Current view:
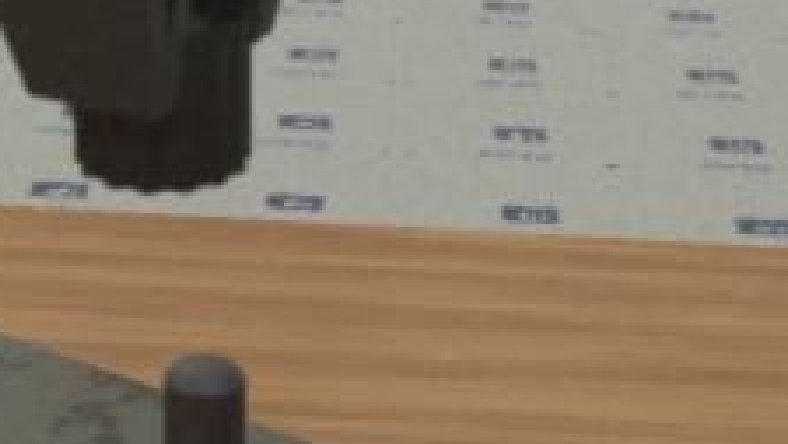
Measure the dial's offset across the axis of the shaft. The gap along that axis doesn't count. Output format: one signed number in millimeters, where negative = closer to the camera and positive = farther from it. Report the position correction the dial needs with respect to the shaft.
-2

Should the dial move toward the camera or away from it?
toward

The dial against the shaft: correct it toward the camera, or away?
toward the camera

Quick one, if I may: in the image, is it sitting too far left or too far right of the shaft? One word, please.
left

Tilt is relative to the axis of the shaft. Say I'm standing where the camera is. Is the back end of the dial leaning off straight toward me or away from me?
Toward

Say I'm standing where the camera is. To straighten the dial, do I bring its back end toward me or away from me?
Away

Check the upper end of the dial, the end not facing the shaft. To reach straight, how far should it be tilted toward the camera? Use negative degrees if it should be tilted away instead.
-4°
